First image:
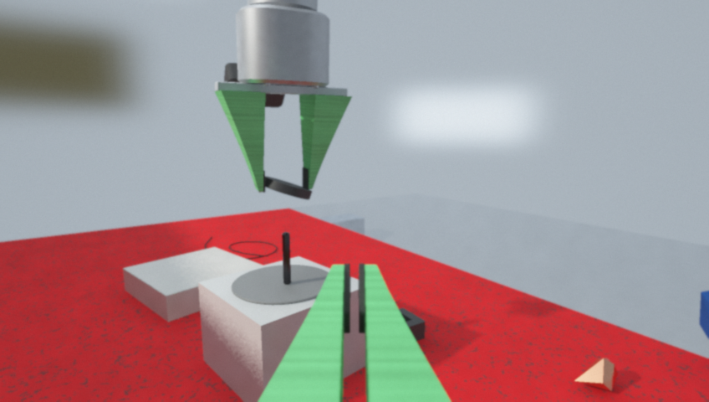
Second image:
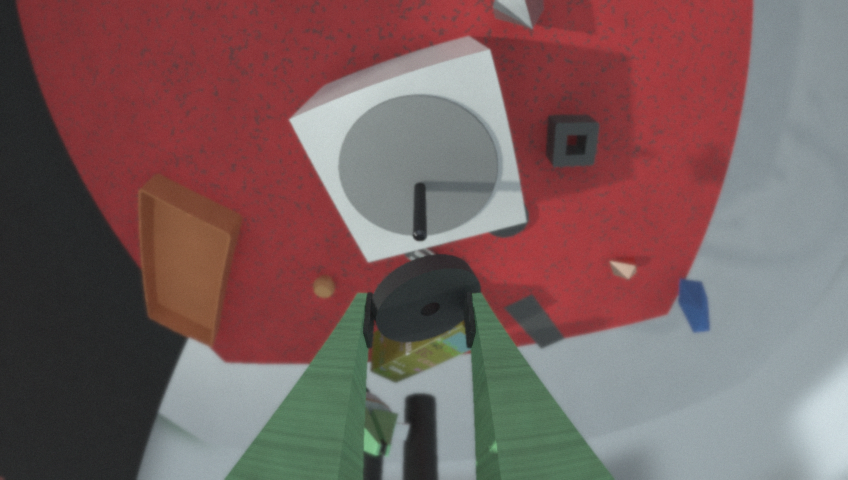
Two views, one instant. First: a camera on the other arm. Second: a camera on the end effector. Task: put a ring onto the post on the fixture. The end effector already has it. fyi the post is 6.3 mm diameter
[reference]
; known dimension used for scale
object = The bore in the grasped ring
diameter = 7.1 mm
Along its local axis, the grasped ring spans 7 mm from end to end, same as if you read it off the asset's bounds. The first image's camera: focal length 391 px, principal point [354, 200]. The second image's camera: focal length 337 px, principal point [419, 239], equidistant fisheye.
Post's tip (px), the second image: [419, 237]
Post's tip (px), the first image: [285, 232]
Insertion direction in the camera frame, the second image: [0.00, -0.63, 0.77]

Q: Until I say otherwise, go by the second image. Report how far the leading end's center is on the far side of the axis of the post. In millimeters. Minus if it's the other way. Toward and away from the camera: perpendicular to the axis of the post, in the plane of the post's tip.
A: -0.4
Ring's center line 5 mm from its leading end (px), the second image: [428, 304]
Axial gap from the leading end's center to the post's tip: 32.2 mm

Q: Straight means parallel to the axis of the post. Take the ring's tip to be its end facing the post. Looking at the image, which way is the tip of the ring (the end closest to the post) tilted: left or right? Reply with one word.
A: left
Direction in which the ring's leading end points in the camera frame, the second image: [-0.33, -0.62, 0.71]
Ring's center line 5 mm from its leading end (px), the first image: [288, 186]
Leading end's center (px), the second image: [423, 294]
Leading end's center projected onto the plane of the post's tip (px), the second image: [422, 237]
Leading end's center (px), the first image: [286, 192]
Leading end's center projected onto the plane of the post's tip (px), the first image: [287, 232]

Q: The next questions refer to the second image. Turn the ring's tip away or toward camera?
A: away

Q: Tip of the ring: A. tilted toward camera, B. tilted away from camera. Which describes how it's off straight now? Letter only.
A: A
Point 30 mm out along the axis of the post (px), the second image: [420, 290]

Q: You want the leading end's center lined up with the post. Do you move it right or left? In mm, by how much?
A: 1.3 mm left

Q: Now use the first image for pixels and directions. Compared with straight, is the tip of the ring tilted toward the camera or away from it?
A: The tip is tilted 3° toward the camera.

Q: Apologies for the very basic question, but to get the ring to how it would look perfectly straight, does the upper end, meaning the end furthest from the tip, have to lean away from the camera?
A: No
